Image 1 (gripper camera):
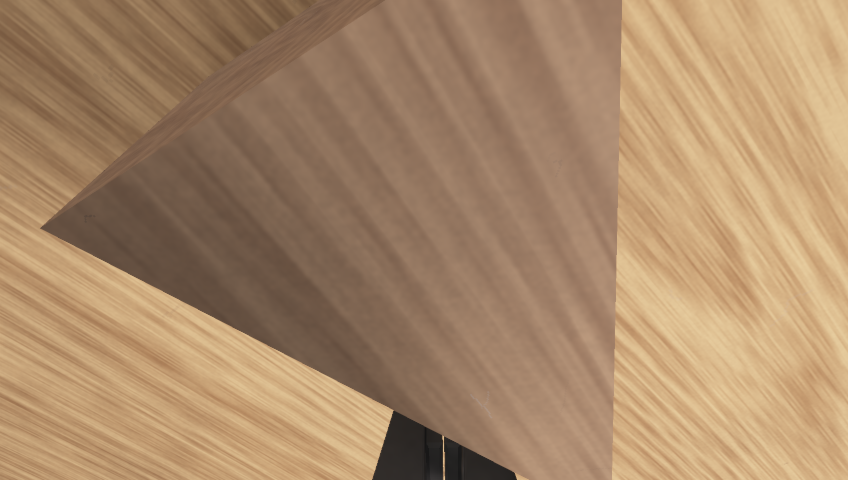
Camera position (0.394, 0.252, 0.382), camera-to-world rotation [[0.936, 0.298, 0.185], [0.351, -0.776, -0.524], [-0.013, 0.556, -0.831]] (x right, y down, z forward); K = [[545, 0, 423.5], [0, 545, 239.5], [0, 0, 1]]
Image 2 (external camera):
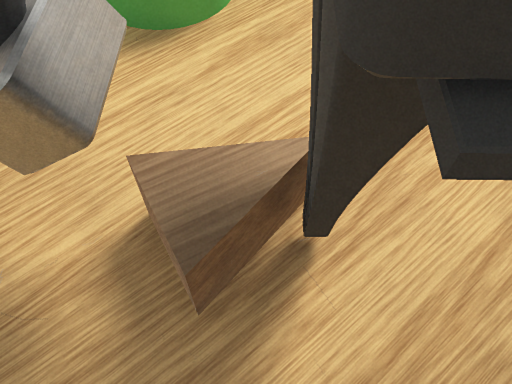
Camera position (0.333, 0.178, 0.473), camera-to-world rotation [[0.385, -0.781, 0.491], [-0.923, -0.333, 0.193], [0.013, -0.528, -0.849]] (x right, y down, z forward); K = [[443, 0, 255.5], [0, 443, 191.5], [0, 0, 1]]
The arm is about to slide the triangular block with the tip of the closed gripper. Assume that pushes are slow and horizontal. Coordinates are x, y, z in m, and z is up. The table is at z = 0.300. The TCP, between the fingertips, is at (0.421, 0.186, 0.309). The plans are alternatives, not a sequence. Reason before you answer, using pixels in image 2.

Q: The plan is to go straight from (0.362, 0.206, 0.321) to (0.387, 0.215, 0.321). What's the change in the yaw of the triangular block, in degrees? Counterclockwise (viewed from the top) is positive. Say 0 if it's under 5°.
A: Center of mass: (218, 213)
Path: (205, 335) to (214, 259)
Looking along the push, its line passes 0.001 m right of the center of mass.
The fingertip meets that side 53° from head-on, so it slides along it, and the force ends up left of the center of mass.
That turns it clockwise.
Answer: -19

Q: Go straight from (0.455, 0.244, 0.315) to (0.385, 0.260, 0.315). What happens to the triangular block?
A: Center of mass: (218, 213)
Path: (221, 118) to (110, 230)
Looking along the push, its line passes 0.032 m right of the center of mass.
Pushing on the right turns it counterclockwise.
Answer: It slides, and turns counterclockwise by about 25° (seen from above).

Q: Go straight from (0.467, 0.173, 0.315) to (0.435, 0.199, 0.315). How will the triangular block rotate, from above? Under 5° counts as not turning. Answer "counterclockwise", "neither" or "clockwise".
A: Center of mass: (218, 213)
Path: (376, 146) to (297, 184)
Looking along the push, its line passes 0.001 m left of the center of mass.
That leaves almost no lever to turn it.
Answer: neither

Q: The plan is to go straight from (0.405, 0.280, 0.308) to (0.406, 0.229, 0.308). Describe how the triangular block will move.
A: Center of mass: (218, 213)
Path: (100, 182) to (206, 222)
Looking along the push, its line passes 0.001 m left of the center of mass.
That leaves almost no lever to turn it.
Answer: It slides along with almost no turn.

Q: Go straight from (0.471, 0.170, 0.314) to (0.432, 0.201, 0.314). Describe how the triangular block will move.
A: Center of mass: (218, 213)
Path: (385, 143) to (291, 187)
The line of the push goes through the center of mass.
That leaves almost no lever to turn it.
Answer: It slides along with almost no turn.
